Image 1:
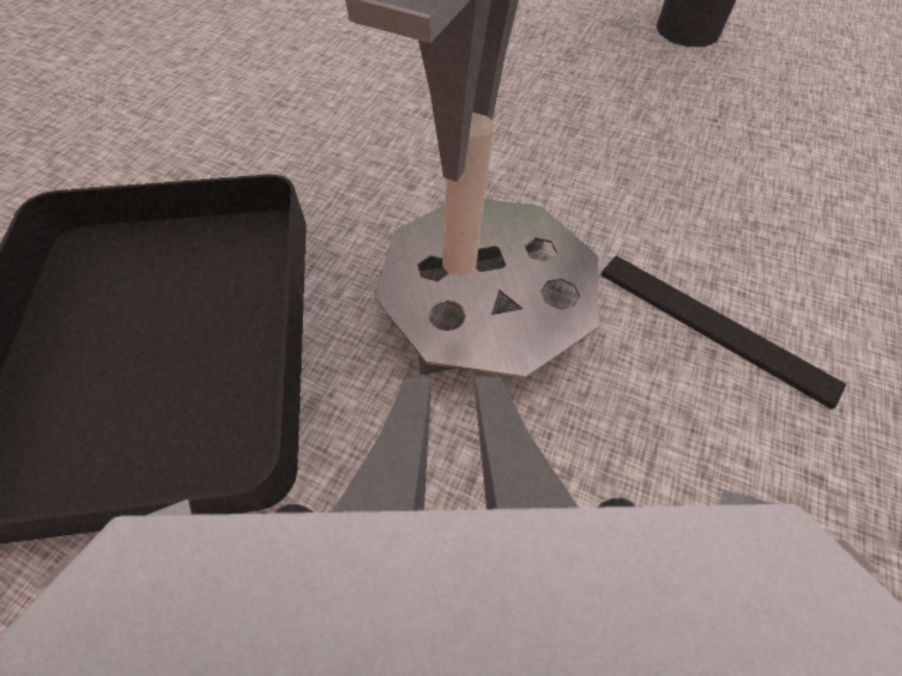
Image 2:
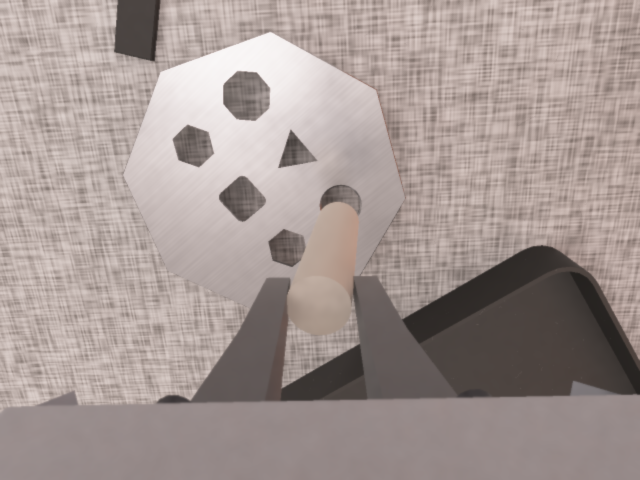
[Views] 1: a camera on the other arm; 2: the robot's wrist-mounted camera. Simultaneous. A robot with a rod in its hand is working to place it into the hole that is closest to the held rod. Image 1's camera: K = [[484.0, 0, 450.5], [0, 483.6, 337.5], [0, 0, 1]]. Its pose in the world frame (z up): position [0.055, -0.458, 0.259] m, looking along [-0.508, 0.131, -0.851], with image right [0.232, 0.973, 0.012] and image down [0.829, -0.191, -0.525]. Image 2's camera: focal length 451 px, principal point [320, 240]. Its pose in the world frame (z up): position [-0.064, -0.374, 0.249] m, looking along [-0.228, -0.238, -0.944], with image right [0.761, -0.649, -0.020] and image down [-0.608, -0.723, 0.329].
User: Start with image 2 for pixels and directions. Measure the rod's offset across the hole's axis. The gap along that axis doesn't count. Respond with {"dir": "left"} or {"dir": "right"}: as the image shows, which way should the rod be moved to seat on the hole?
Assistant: {"dir": "right"}
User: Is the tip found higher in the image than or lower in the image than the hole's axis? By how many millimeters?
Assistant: Higher, 5.1 mm
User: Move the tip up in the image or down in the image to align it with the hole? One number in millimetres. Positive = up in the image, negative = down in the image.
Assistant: -5.1
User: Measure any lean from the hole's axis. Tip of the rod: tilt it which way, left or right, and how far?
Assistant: 5° to the left
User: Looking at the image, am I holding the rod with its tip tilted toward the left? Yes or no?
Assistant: No
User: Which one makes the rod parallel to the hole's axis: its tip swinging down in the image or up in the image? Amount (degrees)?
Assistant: 0 degrees
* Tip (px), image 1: [459, 263]
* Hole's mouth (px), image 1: [447, 315]
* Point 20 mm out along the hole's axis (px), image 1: [447, 294]
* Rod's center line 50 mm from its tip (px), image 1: [466, 175]
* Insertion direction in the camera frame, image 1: [-0.01, 0.52, 0.85]
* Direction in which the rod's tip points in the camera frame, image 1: [-0.05, 0.59, 0.81]
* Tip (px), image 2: [338, 222]
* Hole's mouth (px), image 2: [340, 205]
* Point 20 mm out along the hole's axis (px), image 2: [341, 216]
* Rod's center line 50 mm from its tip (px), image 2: [326, 271]
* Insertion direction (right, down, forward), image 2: [0.02, -0.33, 0.94]
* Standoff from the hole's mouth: 45.2 mm
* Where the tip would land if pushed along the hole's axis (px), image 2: [336, 195]
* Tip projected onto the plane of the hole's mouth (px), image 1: [457, 315]
